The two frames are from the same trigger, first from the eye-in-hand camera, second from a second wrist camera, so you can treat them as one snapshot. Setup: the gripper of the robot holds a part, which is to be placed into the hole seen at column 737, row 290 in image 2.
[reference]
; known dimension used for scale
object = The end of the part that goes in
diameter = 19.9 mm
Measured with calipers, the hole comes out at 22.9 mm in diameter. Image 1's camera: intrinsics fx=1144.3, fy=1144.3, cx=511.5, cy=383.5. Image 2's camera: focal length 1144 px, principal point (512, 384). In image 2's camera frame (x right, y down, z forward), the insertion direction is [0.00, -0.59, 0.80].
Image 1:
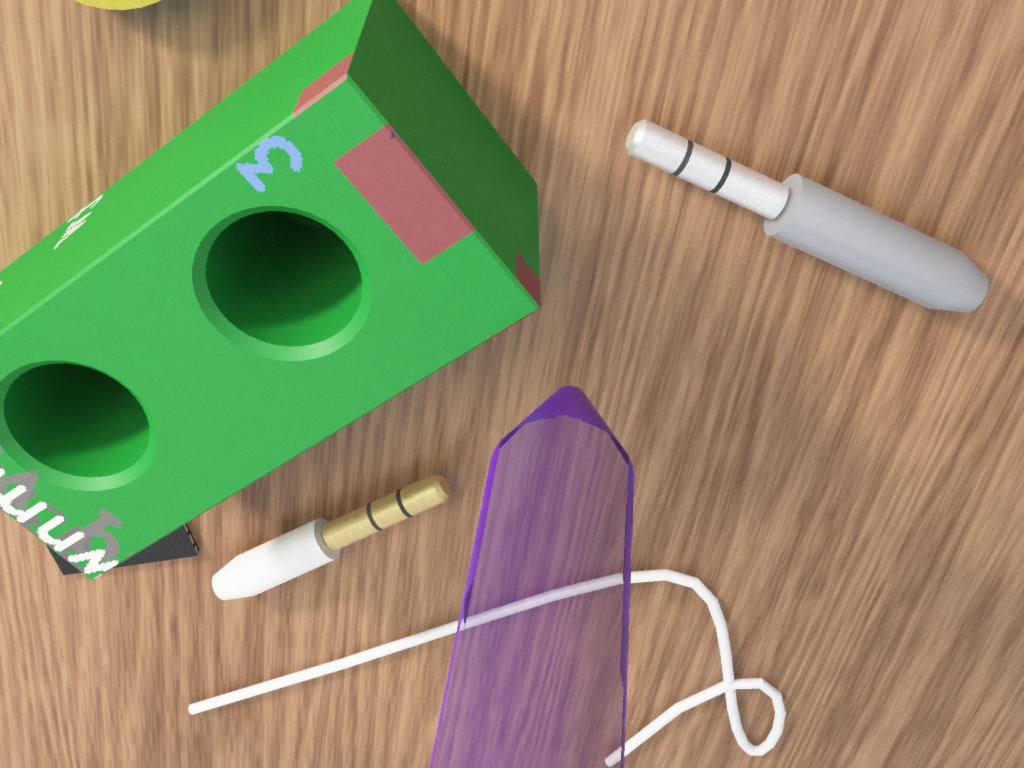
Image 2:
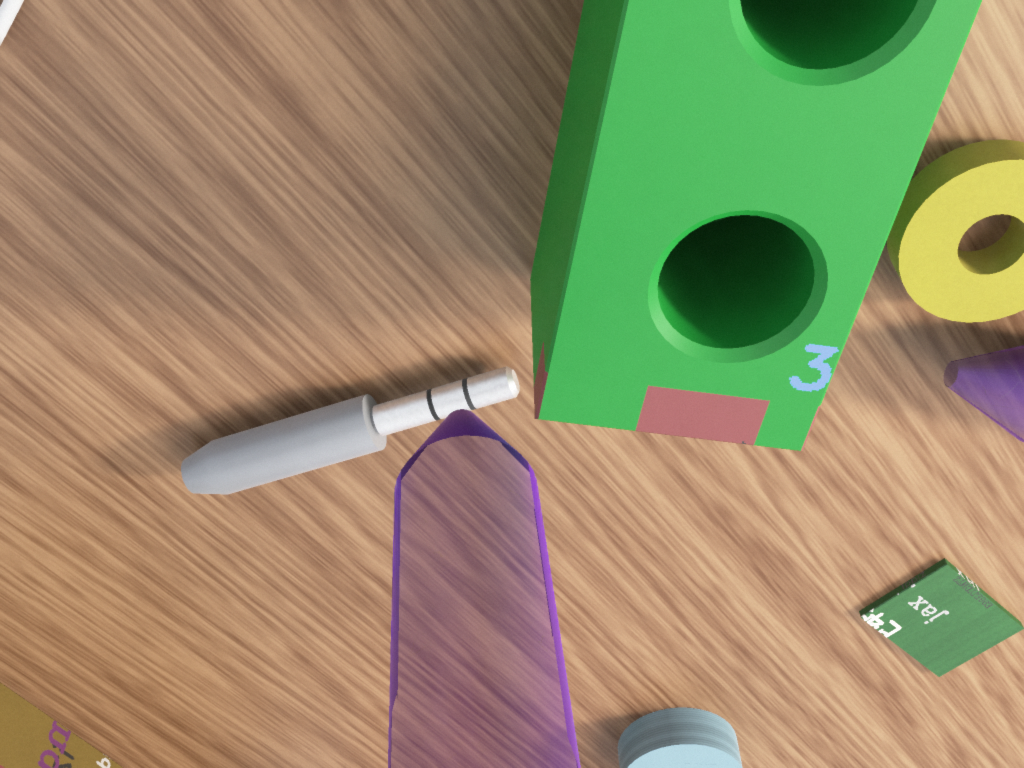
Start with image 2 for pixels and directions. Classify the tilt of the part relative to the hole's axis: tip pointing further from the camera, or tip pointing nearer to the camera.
Further
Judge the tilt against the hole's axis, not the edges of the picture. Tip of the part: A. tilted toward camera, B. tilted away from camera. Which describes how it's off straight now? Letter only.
B
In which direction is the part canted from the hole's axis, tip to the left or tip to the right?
Left
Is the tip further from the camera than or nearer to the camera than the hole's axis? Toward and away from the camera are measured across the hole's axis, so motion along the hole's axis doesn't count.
Further
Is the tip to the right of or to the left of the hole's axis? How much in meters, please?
Left, 0.0427 m
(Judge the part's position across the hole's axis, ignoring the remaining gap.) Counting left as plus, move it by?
-42.7 mm
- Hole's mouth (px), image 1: (282, 286)
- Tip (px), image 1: (570, 399)
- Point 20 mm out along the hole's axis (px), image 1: (256, 363)
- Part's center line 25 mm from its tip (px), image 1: (557, 511)
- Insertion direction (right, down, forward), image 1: [0.01, -0.58, 0.82]
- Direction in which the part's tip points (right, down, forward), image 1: [0.11, -0.58, 0.81]
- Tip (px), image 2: (461, 422)
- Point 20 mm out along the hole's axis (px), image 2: (762, 370)
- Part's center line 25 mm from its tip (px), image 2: (468, 527)
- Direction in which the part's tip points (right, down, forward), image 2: [-0.07, -0.53, 0.85]
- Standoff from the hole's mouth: 0.0066 m
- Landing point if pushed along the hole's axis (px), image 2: (463, 396)
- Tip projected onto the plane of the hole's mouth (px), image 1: (568, 373)
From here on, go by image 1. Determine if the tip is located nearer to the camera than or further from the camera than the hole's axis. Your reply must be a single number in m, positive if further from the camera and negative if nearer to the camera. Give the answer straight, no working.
0.0091
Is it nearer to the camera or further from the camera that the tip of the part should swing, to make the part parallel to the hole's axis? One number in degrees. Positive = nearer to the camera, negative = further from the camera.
-1
